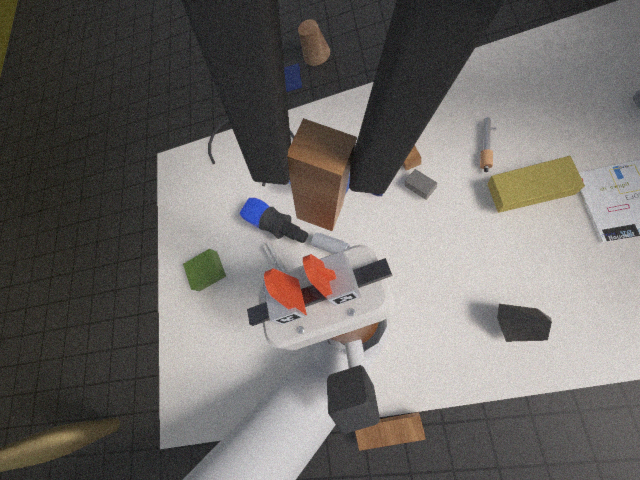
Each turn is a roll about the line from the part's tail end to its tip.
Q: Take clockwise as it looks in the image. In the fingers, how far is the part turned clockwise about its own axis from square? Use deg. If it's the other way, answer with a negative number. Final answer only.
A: 16.3
